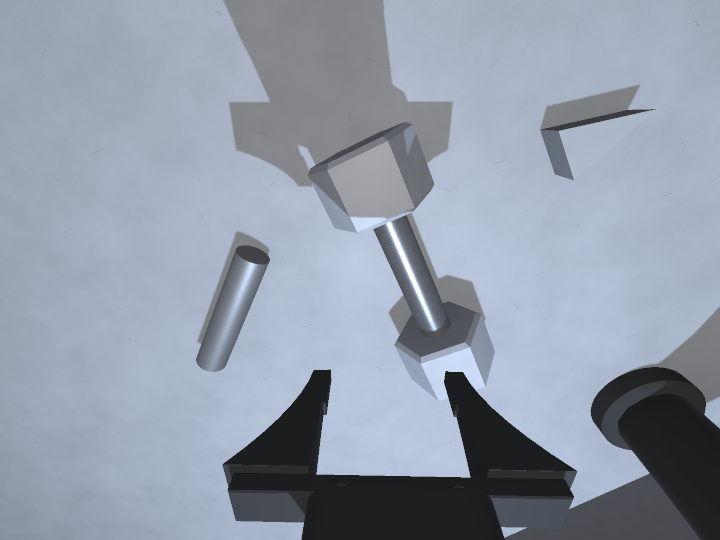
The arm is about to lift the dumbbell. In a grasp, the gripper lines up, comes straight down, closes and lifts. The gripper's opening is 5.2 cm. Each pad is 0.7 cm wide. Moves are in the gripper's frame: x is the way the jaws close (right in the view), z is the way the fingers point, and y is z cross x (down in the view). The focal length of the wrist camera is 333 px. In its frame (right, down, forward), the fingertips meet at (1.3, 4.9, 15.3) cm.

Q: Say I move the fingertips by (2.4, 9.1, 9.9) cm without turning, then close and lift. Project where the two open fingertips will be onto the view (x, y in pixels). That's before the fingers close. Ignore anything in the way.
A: (375, 376) and (437, 377)

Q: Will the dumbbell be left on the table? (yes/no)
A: yes

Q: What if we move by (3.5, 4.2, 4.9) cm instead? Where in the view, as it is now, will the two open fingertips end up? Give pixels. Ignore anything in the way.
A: (395, 372) and (476, 373)

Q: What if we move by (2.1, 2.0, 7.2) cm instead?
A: (373, 323) and (450, 323)

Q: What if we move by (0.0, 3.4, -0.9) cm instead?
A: (331, 444) and (441, 446)

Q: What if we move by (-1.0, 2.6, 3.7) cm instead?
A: (322, 364) and (410, 366)

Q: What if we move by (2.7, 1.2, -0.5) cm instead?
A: (390, 403) and (504, 405)

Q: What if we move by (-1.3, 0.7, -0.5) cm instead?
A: (302, 394) and (416, 396)

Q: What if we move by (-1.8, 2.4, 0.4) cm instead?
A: (298, 405) and (402, 407)

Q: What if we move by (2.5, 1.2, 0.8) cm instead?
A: (384, 383) and (489, 384)
